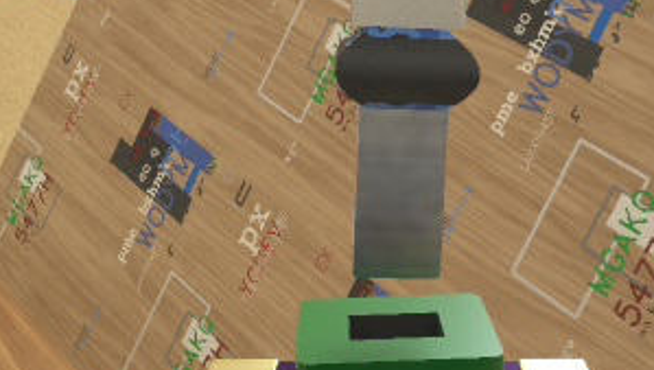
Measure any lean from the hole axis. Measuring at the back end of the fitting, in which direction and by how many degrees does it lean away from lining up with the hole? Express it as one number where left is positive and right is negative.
-3°

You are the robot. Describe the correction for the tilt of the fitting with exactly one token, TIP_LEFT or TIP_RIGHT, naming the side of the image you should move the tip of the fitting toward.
TIP_RIGHT
